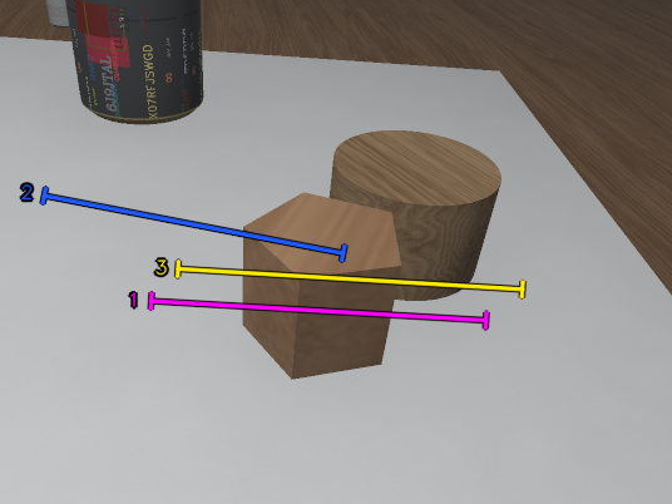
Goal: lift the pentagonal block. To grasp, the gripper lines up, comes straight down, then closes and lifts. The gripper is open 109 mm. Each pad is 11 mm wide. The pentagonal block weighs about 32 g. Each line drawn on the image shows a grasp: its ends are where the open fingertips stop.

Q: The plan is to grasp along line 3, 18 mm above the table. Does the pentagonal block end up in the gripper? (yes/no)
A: yes
